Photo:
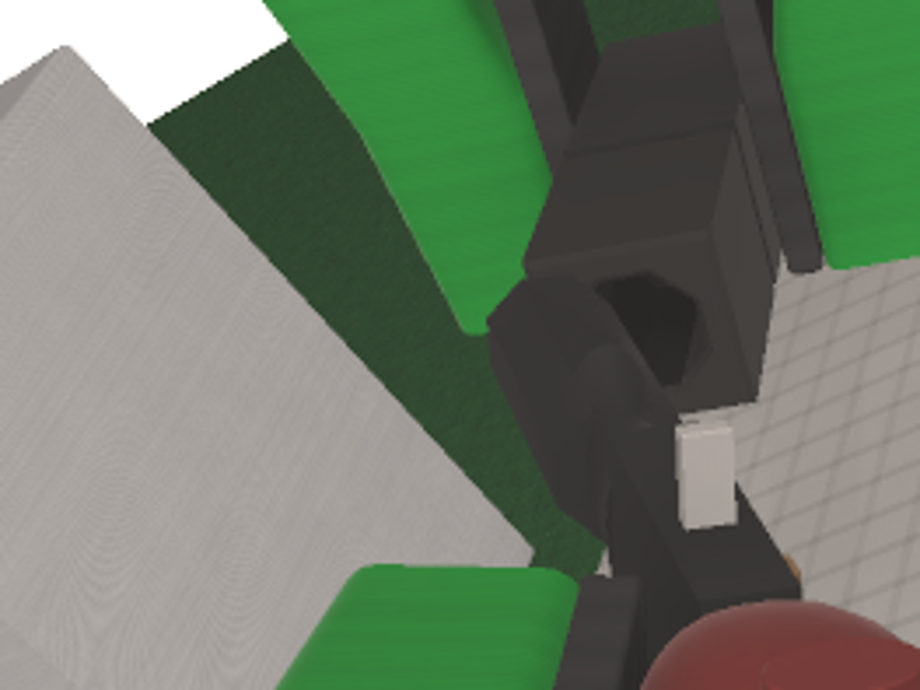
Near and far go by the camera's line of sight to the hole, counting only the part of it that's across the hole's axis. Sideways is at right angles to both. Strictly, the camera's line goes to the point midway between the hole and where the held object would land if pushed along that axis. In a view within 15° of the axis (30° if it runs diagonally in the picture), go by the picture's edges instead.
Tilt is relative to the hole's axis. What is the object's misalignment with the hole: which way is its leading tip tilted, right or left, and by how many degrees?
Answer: Left, 18 degrees
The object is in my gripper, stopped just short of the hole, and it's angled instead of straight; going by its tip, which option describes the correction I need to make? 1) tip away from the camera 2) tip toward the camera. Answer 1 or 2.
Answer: 2
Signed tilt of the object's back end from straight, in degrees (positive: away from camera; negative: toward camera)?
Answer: -9°
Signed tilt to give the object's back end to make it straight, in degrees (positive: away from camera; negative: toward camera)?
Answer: +9°
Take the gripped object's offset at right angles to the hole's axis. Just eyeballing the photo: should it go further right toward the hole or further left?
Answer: It should go further right.
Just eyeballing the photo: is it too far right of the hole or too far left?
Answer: It's too far left.
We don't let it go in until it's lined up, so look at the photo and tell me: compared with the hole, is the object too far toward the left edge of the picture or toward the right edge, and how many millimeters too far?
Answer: Toward the left edge, 5 mm
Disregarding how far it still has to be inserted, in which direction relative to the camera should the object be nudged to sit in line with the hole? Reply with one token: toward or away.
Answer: away
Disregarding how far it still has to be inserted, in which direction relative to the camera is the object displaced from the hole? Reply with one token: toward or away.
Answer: toward
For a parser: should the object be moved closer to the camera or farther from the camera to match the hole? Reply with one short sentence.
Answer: It should be moved farther from the camera.
